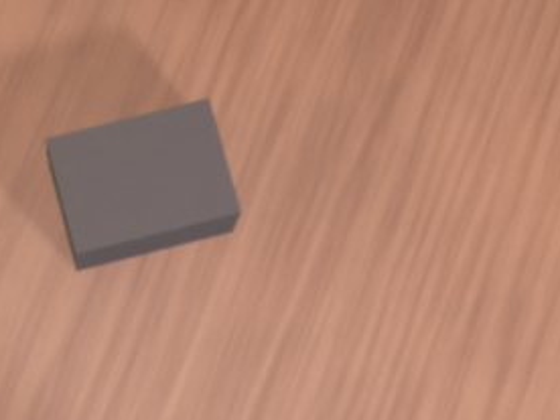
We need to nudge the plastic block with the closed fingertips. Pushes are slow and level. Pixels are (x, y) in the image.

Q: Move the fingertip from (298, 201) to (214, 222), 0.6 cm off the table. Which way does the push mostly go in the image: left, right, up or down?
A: left

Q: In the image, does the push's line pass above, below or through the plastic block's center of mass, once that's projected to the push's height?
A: Below it

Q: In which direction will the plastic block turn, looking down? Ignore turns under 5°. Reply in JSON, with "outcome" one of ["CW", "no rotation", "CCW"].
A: {"outcome": "CW"}
